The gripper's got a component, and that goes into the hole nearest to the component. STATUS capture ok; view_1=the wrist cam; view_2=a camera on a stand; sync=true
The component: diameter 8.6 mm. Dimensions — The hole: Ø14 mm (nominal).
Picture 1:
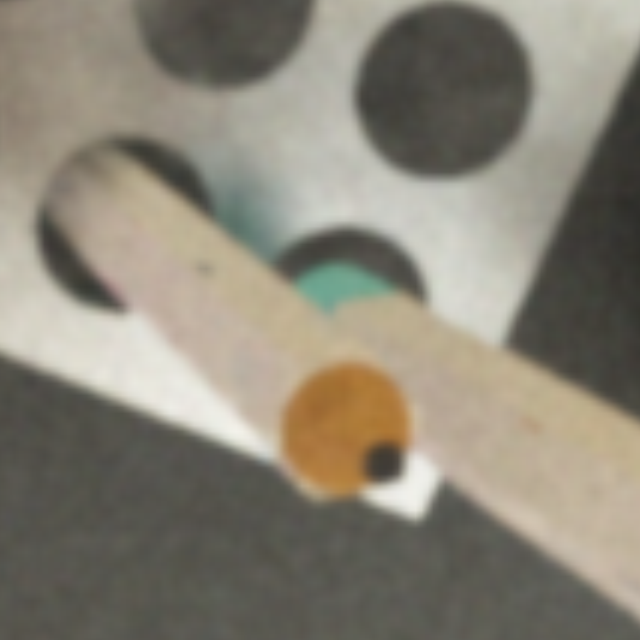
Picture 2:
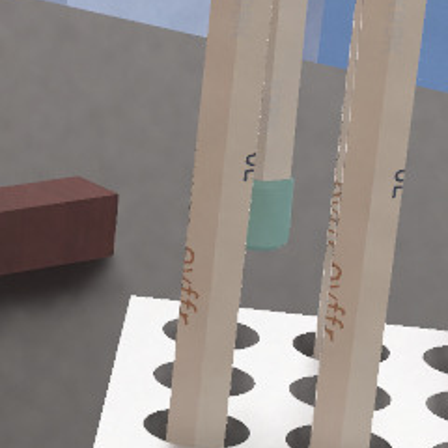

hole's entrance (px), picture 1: (341, 314)
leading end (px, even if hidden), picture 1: (331, 323)
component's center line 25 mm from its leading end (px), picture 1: (442, 393)
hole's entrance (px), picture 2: (211, 333)
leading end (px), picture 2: (257, 243)
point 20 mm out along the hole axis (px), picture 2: (225, 199)
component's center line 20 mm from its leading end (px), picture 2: (269, 106)
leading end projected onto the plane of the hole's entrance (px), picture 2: (246, 338)
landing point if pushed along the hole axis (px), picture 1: (284, 286)
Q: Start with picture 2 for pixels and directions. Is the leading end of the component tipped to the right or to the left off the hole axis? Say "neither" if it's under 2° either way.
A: neither
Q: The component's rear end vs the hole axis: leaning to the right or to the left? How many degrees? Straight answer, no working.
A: 1° left
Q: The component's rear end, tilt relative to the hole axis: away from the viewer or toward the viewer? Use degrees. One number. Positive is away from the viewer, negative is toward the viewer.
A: -2
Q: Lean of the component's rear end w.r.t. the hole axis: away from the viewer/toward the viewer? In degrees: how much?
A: 2° toward
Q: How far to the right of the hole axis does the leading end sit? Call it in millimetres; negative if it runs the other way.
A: 5.1
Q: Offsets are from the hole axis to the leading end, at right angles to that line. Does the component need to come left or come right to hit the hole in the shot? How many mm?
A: Left, 5.1 mm
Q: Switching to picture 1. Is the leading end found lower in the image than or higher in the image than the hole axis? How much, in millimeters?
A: 2.2 mm higher
